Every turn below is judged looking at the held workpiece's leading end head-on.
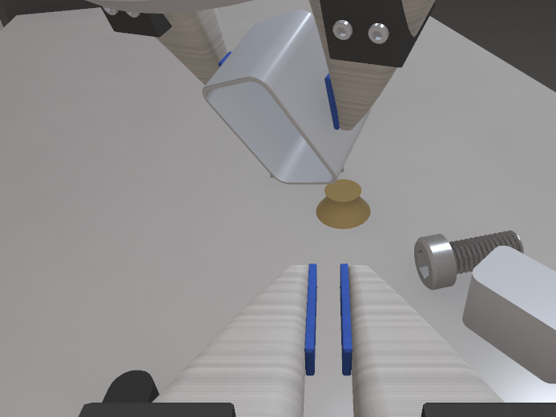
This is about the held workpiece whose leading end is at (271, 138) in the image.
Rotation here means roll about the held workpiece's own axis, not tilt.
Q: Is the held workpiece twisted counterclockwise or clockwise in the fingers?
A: counterclockwise
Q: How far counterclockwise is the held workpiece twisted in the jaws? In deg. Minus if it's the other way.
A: 21
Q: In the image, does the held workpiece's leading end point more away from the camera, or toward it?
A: toward
